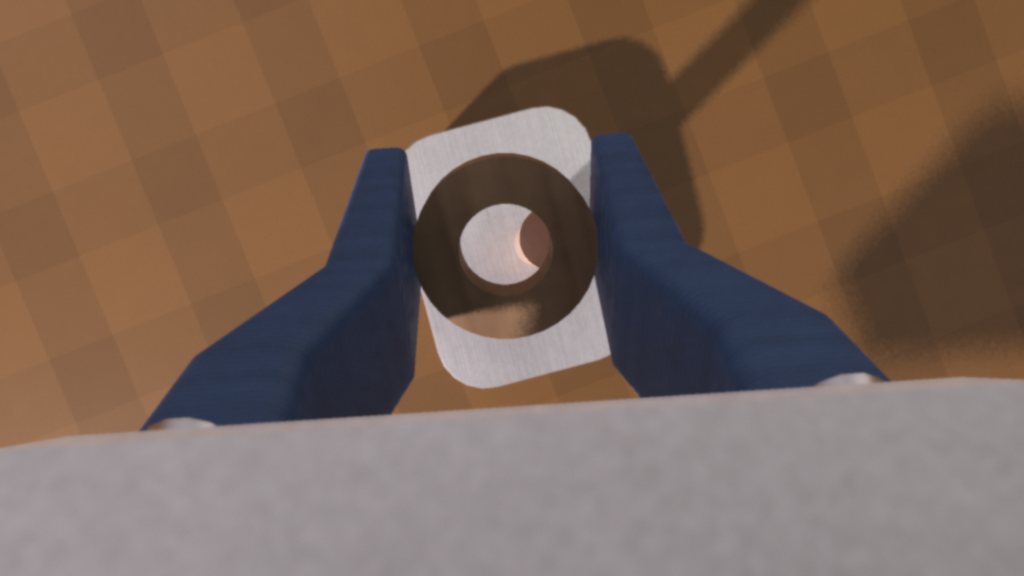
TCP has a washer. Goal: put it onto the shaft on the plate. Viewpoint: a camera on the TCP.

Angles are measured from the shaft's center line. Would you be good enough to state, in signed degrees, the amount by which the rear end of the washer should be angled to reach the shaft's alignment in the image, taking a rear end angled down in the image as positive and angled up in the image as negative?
-12°
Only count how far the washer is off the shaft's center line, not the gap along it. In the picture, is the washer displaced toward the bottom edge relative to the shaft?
Yes
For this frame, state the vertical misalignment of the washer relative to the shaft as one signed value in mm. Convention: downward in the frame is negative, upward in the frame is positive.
-0.7 mm
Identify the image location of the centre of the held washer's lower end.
[504, 241]
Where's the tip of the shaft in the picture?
[551, 237]
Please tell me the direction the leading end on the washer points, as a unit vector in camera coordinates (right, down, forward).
[-0.03, -0.26, 0.97]
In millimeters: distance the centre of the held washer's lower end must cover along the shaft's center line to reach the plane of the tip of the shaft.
Hard to tell when looking along the axis: about 7 to 19 mm. A side view would help.
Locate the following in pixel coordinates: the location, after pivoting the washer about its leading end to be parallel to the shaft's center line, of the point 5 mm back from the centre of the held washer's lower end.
[504, 240]
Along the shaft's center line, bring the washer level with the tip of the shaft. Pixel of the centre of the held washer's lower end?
[505, 243]
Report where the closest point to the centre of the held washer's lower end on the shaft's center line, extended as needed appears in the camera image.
[557, 235]
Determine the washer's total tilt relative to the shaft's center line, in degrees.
12
